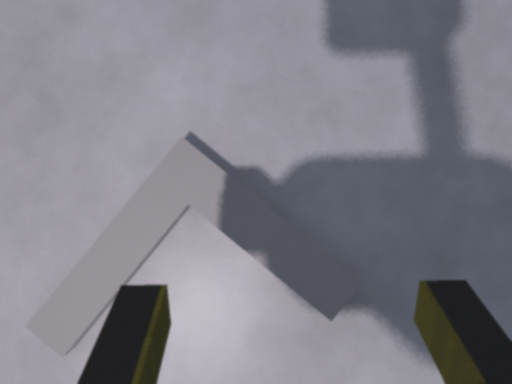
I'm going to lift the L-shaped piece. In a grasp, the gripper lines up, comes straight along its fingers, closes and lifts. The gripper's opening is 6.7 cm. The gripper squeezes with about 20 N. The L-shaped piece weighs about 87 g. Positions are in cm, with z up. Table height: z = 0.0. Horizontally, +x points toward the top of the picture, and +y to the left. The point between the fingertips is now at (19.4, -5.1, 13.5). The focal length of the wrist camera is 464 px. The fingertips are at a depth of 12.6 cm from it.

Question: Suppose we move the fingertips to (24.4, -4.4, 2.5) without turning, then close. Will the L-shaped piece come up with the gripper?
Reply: No.

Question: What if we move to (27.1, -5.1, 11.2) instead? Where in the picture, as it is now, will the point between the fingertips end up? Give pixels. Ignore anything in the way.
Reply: (286, 49)

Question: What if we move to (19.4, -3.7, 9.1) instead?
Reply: (244, 277)

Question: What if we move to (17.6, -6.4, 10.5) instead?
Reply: (324, 338)

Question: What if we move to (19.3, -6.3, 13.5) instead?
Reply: (336, 308)

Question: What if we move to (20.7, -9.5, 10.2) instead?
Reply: (411, 245)

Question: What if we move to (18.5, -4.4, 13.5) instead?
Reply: (265, 337)

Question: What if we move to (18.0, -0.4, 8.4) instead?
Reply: (158, 312)

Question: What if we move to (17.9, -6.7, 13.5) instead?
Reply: (350, 358)
